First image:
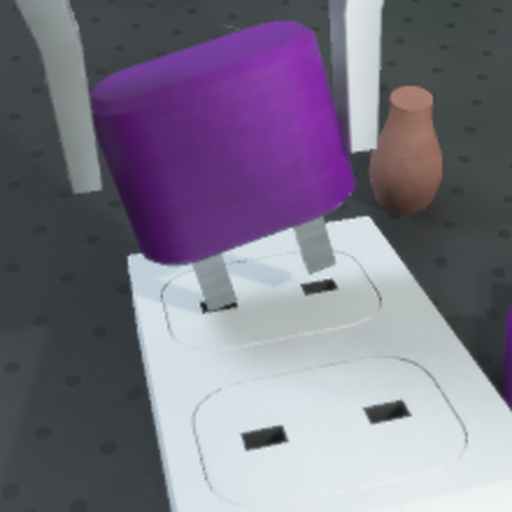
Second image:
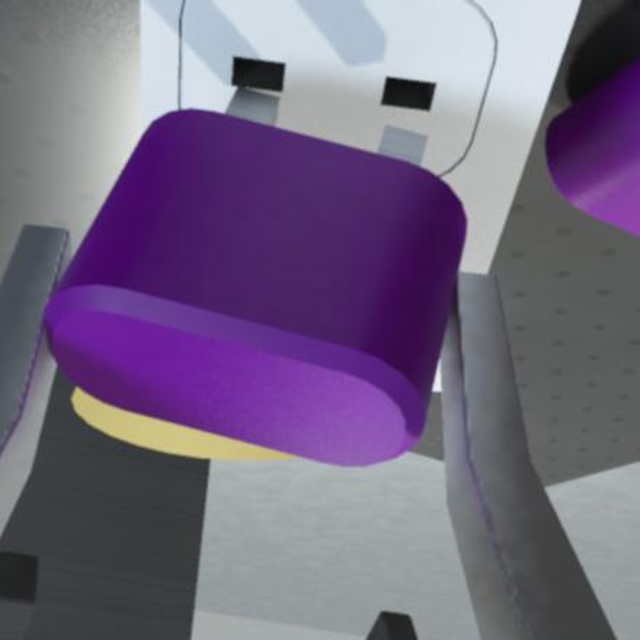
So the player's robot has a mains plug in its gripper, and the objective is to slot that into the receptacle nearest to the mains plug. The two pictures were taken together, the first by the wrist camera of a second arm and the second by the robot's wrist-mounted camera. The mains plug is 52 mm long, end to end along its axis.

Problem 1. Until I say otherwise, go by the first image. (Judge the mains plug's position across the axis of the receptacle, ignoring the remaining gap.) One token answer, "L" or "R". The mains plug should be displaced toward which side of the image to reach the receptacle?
L
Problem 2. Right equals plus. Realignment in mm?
-0.7 mm
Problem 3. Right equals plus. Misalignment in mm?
0.7 mm
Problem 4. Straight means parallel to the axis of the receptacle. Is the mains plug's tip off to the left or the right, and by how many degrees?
The right, 11.6°
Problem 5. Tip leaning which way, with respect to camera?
Away from the camera.
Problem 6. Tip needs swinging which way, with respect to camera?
Toward the camera.
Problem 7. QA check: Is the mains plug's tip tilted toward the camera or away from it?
The tip is tilted 2.1° away from the camera.
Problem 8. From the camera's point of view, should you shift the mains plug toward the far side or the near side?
The far side
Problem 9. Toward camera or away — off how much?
3.0 mm toward the camera.
